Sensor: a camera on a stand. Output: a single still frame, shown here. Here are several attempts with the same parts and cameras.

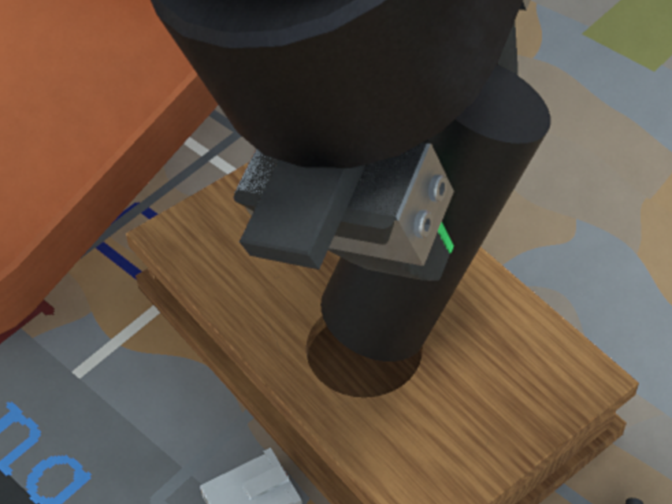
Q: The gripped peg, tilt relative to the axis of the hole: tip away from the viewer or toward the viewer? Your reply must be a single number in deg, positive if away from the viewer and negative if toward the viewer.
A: -7
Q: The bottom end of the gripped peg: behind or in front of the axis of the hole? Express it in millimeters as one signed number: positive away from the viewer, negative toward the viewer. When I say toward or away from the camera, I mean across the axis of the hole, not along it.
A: 5.1
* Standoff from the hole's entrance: 6.2 mm

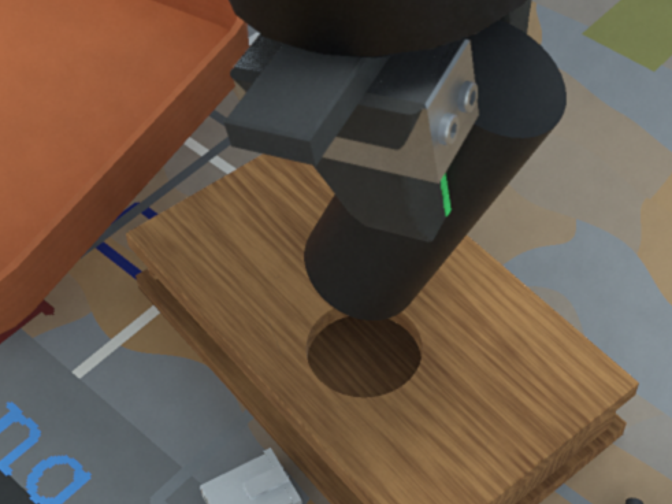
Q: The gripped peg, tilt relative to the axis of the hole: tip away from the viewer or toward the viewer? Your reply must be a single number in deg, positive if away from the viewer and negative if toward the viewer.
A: 7
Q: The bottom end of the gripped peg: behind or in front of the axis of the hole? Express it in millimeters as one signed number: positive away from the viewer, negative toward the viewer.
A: 0.3
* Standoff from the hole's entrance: 33.0 mm

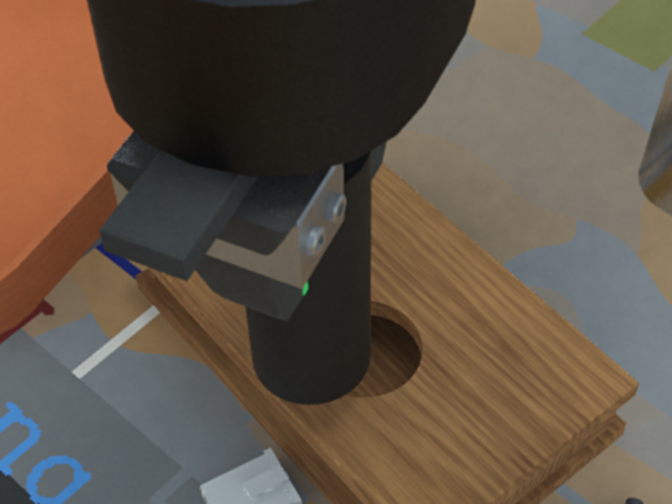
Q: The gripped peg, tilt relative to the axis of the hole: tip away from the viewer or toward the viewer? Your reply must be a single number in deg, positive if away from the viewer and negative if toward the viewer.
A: 0
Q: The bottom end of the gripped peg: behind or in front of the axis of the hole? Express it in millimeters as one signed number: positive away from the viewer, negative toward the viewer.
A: -10.4
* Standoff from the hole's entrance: 13.1 mm

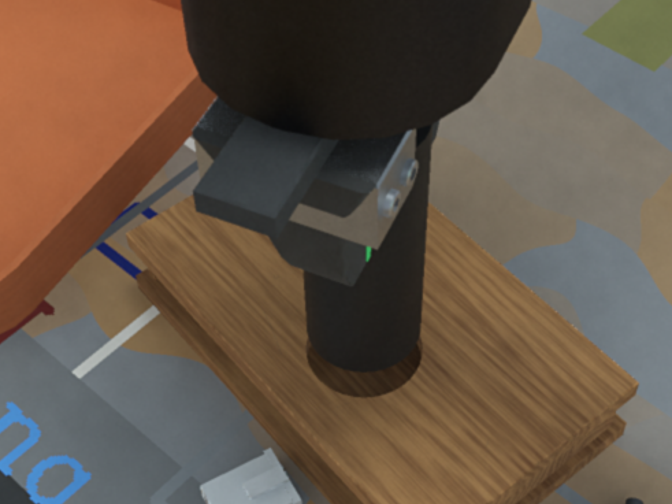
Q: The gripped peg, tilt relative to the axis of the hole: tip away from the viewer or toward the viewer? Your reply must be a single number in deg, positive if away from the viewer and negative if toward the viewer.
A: 0
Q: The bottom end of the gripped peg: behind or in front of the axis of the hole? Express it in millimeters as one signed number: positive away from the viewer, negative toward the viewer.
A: 0.5
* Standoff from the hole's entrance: 9.5 mm

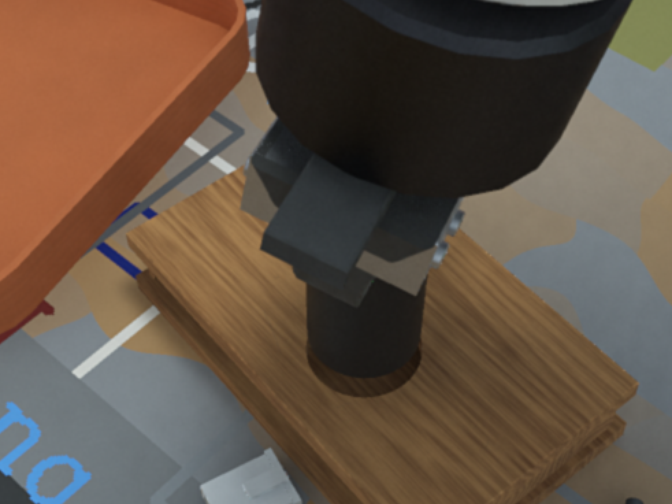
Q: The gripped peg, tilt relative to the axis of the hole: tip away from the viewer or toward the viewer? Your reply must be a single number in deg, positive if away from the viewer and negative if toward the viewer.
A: 3
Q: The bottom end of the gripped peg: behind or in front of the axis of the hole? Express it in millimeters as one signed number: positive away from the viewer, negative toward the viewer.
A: 0.0
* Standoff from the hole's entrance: 8.3 mm
